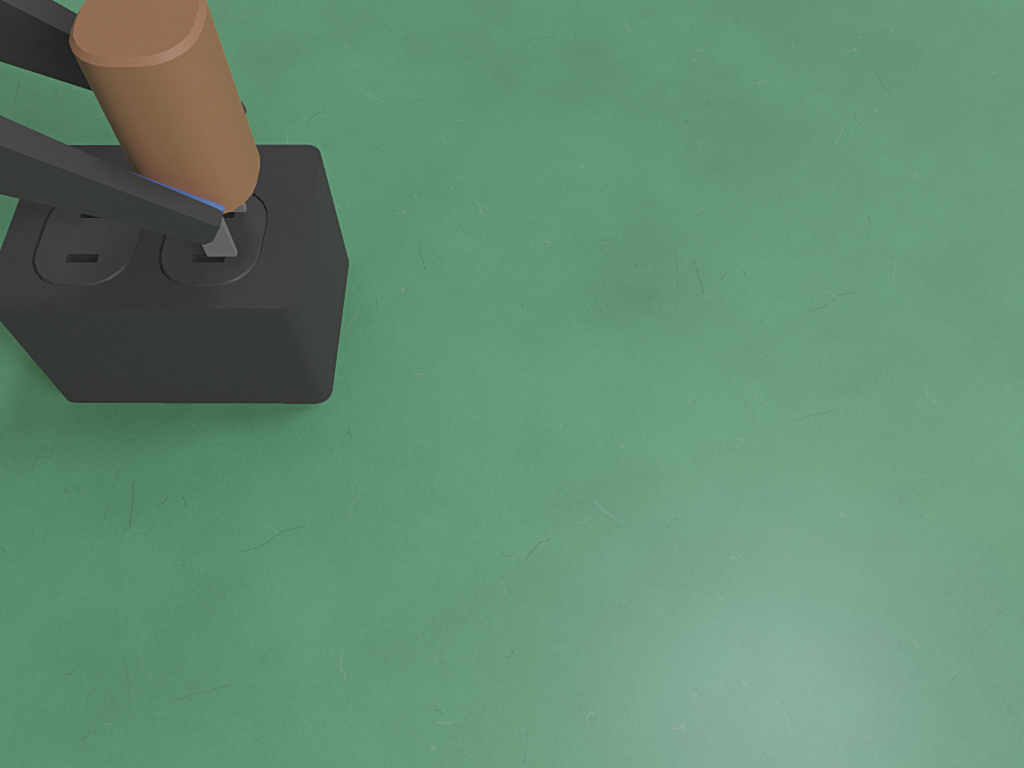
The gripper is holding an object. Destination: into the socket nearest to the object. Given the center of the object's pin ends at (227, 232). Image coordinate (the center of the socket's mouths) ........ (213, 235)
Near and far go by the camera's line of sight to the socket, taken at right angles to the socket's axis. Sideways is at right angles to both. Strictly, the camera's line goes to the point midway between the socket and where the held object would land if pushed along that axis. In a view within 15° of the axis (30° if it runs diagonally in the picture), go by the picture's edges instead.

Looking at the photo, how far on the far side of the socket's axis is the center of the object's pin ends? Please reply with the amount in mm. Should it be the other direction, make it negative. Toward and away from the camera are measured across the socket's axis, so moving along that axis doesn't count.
-1.7
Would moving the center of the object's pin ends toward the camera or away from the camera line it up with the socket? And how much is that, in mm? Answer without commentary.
away, 1.7 mm
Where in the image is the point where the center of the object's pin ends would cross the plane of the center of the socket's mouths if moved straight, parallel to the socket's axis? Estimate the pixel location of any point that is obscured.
(229, 236)
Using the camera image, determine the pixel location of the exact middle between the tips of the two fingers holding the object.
(230, 173)
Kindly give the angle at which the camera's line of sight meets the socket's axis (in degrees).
43 deg
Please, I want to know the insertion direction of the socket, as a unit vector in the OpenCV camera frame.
[0.02, 0.52, 0.86]
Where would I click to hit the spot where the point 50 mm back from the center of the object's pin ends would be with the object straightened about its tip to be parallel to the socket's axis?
(149, 46)
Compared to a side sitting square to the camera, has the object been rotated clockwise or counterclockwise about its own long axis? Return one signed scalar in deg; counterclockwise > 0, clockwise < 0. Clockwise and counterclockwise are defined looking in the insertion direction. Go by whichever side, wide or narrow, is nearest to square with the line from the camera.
-27
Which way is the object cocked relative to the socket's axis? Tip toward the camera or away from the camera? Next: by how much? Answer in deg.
0 deg
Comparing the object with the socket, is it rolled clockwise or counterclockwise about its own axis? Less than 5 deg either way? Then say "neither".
neither
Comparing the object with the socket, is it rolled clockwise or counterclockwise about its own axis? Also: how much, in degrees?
0 deg
